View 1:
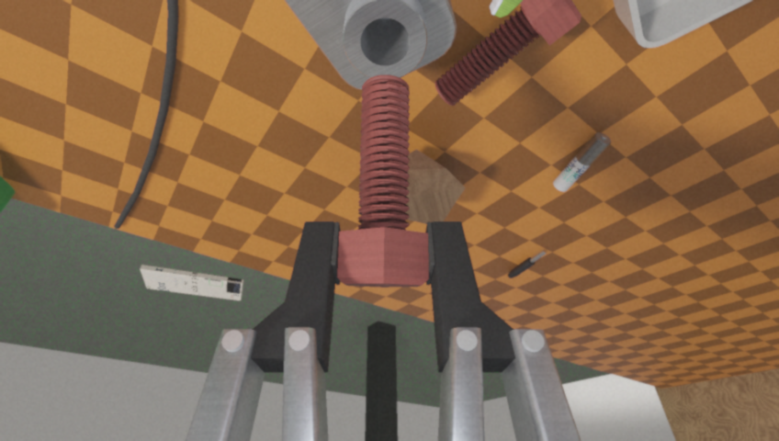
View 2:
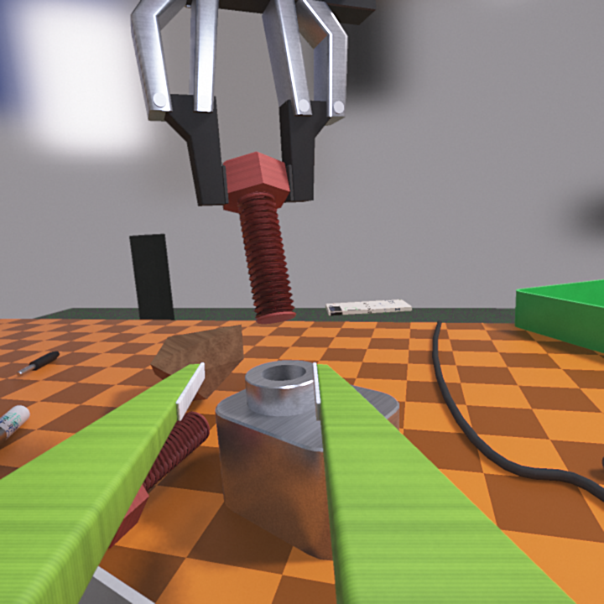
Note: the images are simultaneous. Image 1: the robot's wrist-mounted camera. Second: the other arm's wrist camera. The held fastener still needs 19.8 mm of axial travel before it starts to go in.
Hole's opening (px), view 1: [385, 43]
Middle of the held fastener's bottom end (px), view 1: [385, 87]
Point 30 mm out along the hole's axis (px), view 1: [385, 95]
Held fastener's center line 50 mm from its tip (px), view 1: [383, 238]
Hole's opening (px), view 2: [283, 372]
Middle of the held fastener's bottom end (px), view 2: [276, 319]
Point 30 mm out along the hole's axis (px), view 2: [278, 294]
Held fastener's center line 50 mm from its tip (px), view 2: [255, 200]
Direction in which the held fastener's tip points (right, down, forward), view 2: [0.18, 0.96, -0.20]
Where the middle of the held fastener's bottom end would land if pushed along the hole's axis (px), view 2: [279, 369]
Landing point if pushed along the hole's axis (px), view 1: [385, 54]
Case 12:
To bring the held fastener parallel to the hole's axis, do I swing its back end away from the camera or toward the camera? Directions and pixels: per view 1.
Toward
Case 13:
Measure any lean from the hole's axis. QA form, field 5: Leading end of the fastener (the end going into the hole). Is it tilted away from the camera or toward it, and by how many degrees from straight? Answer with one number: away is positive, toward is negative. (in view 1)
-24°
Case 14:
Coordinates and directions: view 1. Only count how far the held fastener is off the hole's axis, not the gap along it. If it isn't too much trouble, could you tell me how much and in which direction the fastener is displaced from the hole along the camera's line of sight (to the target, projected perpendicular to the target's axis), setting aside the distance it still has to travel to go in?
4.3 mm away from the camera
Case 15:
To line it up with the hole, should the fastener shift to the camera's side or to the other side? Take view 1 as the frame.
the camera's side
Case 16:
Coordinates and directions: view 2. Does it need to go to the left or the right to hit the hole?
right
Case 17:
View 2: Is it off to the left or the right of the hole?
left
